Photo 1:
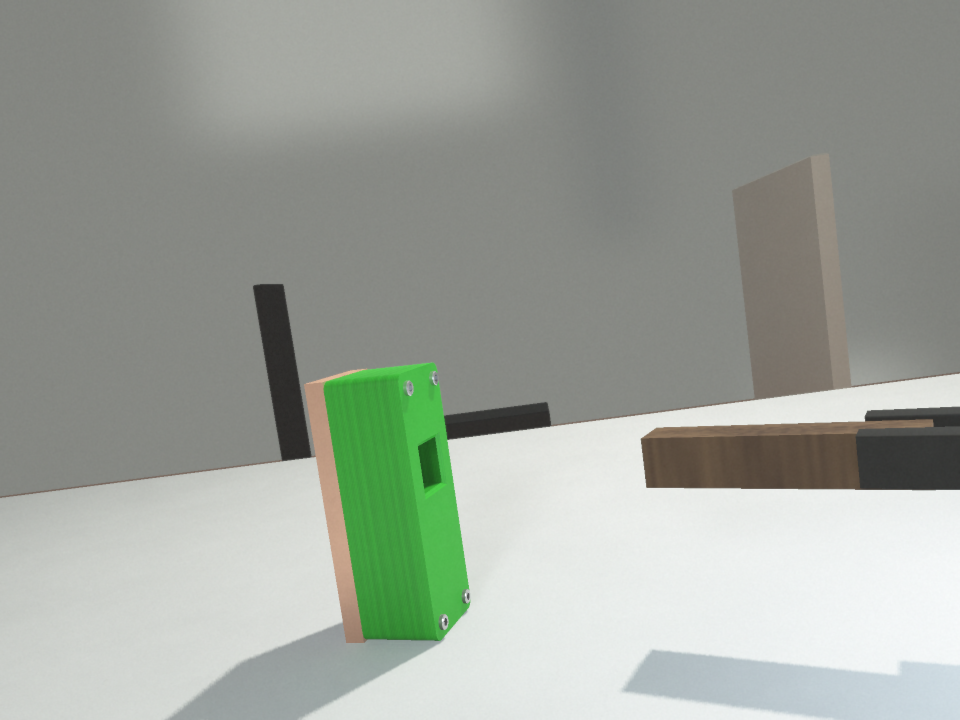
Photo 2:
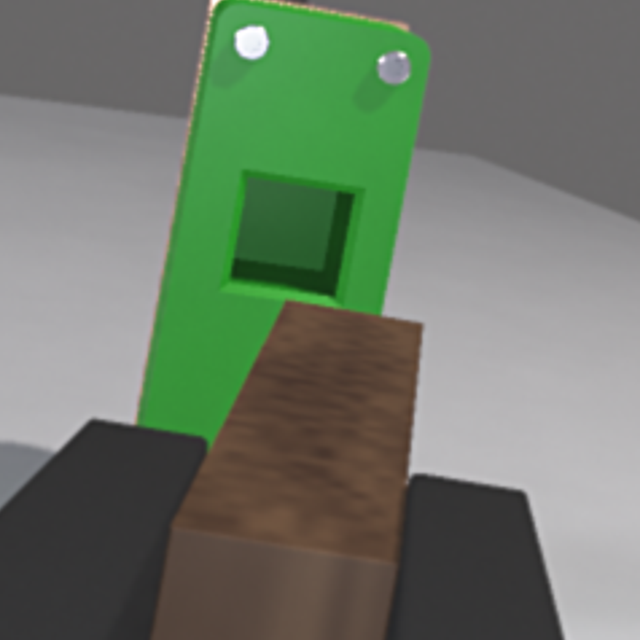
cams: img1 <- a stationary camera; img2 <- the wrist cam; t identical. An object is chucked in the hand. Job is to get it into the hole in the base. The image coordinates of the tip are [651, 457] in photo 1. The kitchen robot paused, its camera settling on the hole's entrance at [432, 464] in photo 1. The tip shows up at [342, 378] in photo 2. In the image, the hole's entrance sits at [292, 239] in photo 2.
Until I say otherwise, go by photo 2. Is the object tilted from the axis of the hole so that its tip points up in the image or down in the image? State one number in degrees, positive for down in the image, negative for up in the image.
2

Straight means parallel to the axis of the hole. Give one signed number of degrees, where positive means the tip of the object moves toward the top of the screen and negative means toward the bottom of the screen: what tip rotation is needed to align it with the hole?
2

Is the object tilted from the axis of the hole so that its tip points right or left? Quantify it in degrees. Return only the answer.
Right, 10°

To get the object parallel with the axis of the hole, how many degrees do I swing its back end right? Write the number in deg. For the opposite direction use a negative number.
10

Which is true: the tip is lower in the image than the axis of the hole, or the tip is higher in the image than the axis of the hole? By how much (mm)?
Lower, 1.7 mm

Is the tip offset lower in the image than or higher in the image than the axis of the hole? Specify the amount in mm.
Lower, 1.7 mm

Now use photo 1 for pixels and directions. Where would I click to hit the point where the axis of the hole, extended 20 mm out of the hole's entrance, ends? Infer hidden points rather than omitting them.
[486, 461]

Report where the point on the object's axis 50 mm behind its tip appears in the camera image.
[819, 455]

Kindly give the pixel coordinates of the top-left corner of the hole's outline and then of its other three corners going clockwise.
[419, 447], [438, 436], [445, 481], [426, 494]

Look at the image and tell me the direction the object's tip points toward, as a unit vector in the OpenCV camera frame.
[-0.86, 0.06, 0.51]

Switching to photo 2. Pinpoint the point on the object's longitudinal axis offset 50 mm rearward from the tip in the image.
[302, 519]

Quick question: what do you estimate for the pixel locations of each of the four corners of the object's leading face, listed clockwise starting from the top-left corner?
[286, 298], [423, 322], [398, 456], [261, 433]

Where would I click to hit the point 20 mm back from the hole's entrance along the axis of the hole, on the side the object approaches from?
[304, 265]

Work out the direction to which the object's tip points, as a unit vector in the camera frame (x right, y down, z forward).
[-0.08, -0.07, 0.99]

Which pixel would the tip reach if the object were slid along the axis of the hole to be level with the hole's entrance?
[290, 250]

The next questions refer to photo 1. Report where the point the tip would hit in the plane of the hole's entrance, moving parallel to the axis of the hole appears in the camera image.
[433, 469]

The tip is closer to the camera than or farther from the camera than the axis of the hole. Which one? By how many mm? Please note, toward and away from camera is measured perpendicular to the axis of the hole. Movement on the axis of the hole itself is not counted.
Farther, 0.3 mm

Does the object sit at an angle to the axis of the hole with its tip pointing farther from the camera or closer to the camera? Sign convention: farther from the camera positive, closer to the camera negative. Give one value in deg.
10

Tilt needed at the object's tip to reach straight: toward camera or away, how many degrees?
Toward, 10°
